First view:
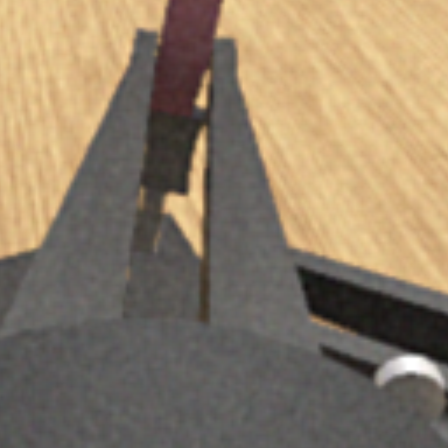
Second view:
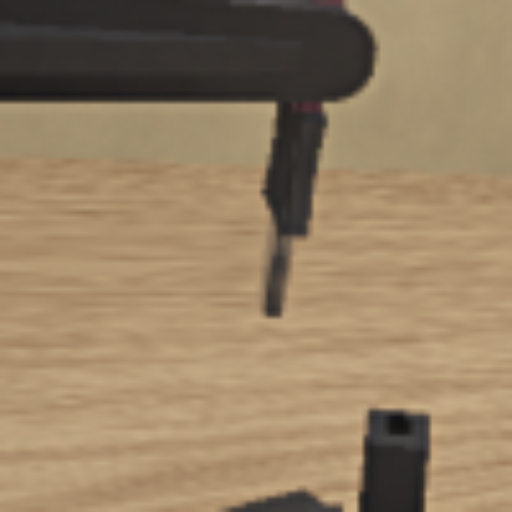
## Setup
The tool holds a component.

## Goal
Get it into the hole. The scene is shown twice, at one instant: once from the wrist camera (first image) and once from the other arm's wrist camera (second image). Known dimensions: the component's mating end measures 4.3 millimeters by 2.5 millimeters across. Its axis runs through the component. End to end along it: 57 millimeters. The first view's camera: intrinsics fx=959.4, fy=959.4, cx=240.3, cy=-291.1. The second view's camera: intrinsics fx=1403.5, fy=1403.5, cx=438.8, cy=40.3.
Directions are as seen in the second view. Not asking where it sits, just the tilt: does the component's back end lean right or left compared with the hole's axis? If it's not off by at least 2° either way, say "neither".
right
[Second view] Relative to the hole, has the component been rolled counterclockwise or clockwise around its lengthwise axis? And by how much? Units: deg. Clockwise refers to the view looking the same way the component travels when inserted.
Unclear from this view: probably between 4° clockwise and 29° counterclockwise. A closer look or another angle would help.
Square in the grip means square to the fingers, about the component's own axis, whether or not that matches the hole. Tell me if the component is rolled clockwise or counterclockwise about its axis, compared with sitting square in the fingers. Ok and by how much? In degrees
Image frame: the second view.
Unclear from this view: probably between 11° clockwise and 22° counterclockwise. A closer look or another angle would help.
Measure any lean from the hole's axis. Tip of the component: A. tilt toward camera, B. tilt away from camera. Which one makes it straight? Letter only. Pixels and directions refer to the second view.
A
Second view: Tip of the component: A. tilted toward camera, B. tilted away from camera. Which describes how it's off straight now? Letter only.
B
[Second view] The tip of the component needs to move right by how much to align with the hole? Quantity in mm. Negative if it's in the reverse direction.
14.5
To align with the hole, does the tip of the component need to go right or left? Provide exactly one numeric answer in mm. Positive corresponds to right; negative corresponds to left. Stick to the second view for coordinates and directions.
14.5
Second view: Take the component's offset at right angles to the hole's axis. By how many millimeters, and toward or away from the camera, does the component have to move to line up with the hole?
13.3 mm toward the camera.
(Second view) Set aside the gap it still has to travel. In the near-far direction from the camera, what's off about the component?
It's too far from the camera.
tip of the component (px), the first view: (141, 246)
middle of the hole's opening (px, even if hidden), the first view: (253, 236)
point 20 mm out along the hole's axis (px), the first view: (252, 130)
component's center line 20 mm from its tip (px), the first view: (165, 135)
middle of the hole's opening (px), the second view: (398, 425)
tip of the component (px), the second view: (270, 307)
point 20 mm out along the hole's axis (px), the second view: (416, 234)
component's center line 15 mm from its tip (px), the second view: (289, 184)
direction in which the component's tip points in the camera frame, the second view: [-0.17, 0.93, 0.32]
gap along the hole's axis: 6.8 mm
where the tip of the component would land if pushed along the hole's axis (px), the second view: (265, 366)
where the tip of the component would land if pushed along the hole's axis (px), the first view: (143, 283)
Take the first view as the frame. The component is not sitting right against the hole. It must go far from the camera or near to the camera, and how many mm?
Far from the camera, by 8.5 mm.
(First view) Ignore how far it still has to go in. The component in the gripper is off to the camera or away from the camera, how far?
To the camera, 8.5 mm.
